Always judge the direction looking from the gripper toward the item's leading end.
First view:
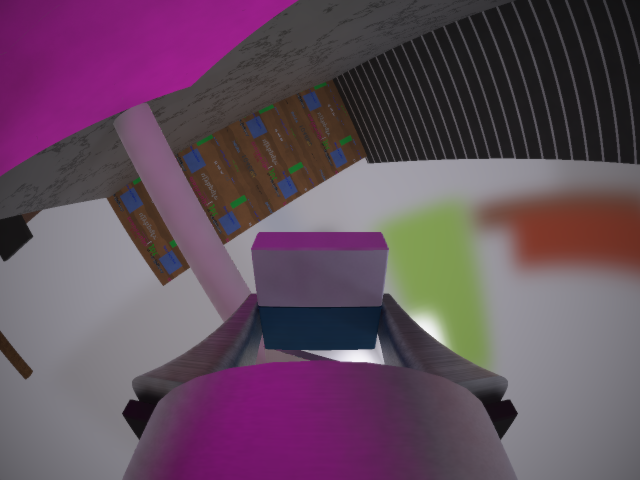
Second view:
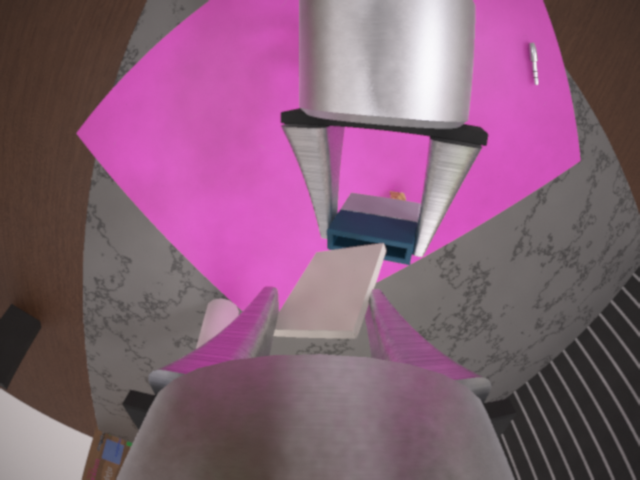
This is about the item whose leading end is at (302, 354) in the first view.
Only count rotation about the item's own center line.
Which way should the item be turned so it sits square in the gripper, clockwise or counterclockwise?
Clockwise
